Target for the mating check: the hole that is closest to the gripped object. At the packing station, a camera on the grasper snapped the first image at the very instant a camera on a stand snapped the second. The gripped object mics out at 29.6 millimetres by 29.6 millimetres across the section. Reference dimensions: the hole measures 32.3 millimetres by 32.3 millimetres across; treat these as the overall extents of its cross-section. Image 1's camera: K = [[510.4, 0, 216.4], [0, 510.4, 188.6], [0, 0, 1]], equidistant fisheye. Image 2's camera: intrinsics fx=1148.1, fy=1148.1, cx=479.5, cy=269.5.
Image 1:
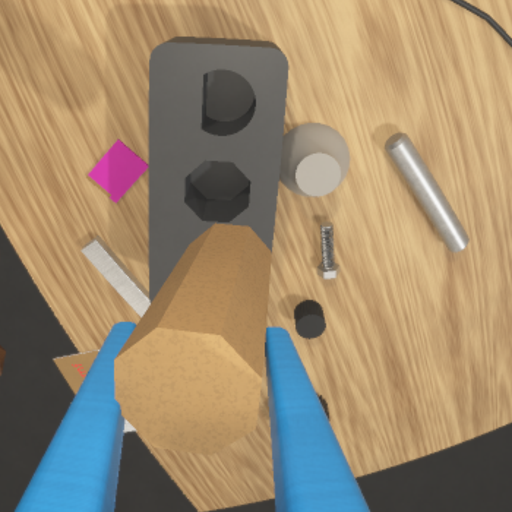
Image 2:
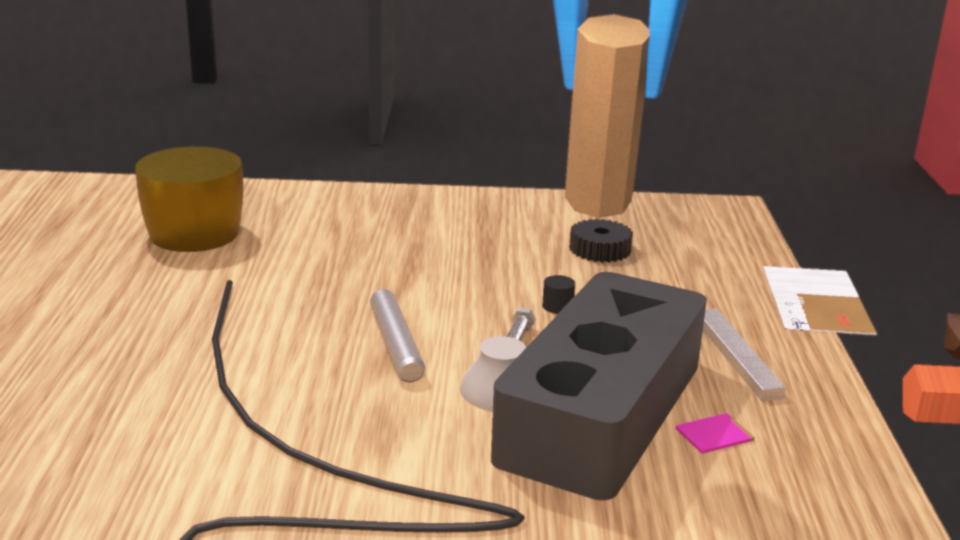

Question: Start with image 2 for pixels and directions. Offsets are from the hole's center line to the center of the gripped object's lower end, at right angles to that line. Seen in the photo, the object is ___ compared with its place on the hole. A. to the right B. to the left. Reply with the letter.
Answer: B

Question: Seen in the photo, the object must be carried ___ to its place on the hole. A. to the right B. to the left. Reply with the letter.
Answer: A

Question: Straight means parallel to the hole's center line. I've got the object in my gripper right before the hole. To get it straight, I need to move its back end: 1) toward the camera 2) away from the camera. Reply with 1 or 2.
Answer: 2

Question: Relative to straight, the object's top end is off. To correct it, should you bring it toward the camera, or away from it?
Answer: away

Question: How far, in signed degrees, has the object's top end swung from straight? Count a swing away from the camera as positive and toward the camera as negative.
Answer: -12°
